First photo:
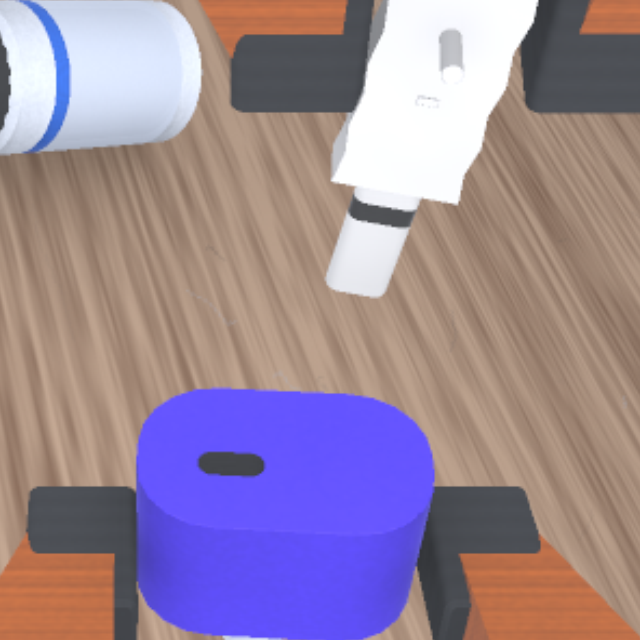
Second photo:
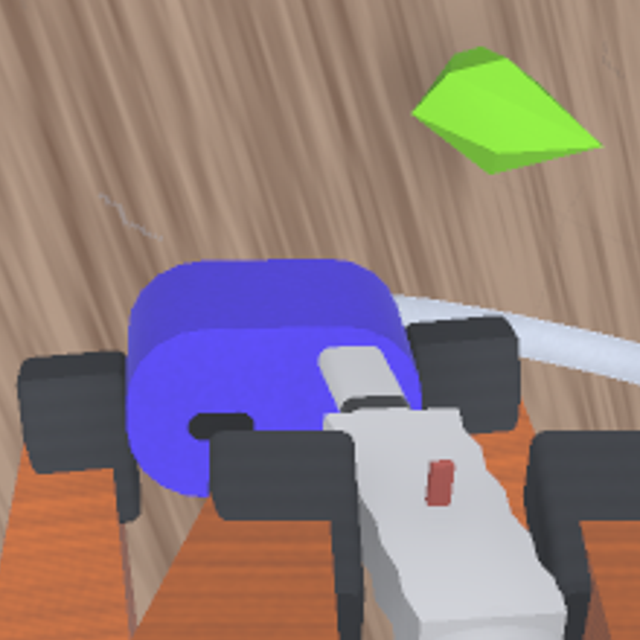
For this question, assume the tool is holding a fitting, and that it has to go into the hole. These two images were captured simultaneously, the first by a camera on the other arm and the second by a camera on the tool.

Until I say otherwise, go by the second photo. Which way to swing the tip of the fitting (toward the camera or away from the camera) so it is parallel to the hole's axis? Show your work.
If it were straight, the fitting would be seen about 26° from end-on
It's seen about 31° from end-on
Its rear end leans 31 - 26 = 5° away from the camera, so its tip points toward the camera
Answer: away

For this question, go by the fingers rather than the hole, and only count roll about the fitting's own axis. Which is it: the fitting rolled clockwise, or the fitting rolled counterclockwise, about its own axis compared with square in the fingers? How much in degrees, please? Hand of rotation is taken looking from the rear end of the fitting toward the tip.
clockwise, 3°

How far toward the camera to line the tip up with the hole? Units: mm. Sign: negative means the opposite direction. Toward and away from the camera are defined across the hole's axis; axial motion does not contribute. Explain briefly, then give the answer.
The second photo: tip at [349, 357], hole at [221, 426]
The first photo: tip at [354, 285], hole at [231, 463]
Let g be the gap along the axis, d the offset away from the second photo's camera, and s the offset to the right in the second photo
s ≈ 11.6 mm
In the second photo it looks -4.8 mm out along the axis: 0.46 g + 0.89 d - 0.07 s = -4.8
In the first photo it looks 16.4 mm out along the axis: 0.66 g - 0.74 d + 0.13 s = 16.4
Solving: g = 11.1 mm, d = -10.2 mm
Answer: -10.2

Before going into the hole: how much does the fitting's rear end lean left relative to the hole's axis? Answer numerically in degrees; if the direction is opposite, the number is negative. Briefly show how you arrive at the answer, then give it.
Tip at [349, 357]
30 mm back along its center line: [452, 567]
If it were straight, that would be at [393, 549]
The difference has a component of 57.0 px right
At about 15.03 px/mm, that's 57.0 / 15.03 = 3.8 mm
Its rear end leans asin(3.8 / 30) = 7° that way, so its tip points left
Answer: -7

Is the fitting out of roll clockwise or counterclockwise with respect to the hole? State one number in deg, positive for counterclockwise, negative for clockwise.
-3

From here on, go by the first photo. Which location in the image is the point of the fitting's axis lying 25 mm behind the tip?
[439, 49]

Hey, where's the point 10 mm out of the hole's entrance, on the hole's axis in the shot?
[236, 384]

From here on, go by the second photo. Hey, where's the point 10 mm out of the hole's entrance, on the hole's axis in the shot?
[225, 481]

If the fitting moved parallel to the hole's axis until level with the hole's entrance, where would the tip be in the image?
[337, 303]

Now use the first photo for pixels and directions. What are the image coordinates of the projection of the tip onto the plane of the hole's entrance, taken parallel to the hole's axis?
[341, 375]
